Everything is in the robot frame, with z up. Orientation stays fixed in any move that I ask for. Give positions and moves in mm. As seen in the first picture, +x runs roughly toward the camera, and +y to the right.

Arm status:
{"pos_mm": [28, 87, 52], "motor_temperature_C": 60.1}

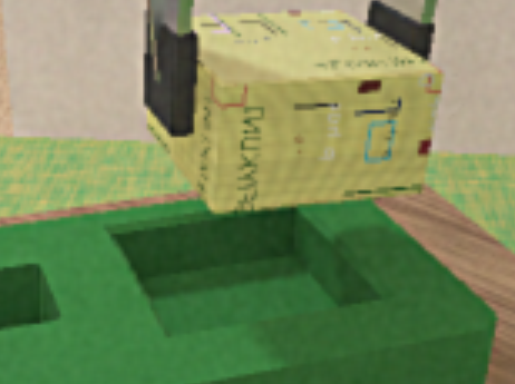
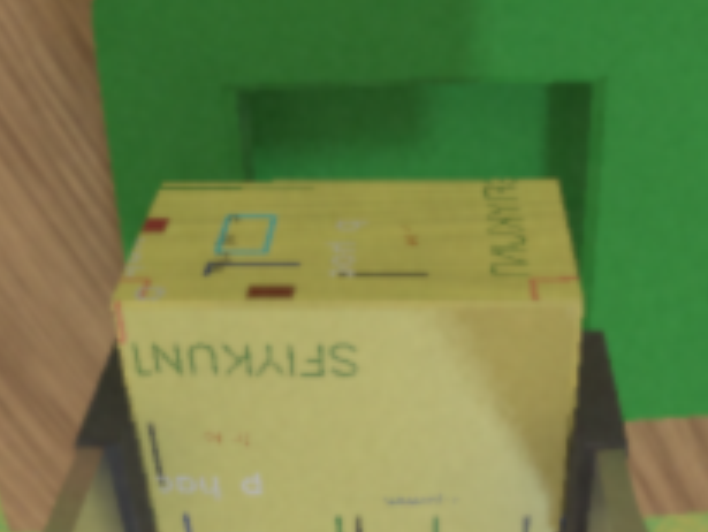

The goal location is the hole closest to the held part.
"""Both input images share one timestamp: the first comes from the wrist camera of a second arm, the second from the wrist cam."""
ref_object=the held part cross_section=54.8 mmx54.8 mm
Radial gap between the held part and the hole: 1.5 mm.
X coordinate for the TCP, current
28 mm

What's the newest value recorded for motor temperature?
60.1 C
